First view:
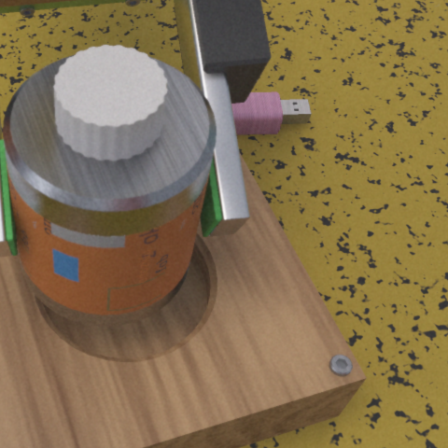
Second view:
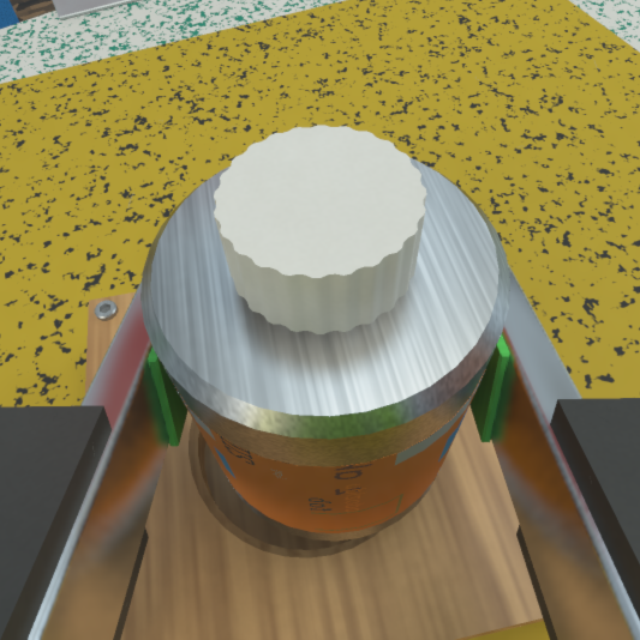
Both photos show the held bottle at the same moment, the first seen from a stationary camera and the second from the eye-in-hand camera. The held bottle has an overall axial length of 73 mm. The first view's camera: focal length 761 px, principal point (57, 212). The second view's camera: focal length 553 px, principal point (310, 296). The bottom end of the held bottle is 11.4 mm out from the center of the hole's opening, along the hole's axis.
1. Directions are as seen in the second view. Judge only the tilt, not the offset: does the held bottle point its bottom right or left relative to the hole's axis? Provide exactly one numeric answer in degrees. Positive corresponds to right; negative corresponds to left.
1
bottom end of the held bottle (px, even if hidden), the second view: (330, 421)
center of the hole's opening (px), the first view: (124, 276)
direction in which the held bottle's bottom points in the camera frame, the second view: [0.05, 0.57, 0.82]
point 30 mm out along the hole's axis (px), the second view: (299, 376)
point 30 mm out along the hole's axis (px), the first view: (127, 224)
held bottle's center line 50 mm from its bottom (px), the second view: (324, 300)
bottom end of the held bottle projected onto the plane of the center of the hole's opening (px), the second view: (330, 439)
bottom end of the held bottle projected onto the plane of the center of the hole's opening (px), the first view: (103, 271)
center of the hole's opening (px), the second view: (305, 430)
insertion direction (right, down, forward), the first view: [0.04, 0.57, 0.82]
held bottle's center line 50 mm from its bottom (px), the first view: (108, 149)
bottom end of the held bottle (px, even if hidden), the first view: (104, 252)
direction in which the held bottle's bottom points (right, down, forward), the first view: [0.03, 0.58, 0.82]
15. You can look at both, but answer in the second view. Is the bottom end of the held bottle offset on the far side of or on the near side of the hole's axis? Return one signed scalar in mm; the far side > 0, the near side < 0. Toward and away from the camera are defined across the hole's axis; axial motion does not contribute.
-2.8
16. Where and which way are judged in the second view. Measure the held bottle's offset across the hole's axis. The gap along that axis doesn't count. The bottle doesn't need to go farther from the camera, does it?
Yes, it does.
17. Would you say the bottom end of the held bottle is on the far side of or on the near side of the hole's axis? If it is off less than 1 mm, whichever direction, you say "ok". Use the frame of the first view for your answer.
far side
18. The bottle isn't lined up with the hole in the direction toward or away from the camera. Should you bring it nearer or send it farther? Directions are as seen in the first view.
Nearer
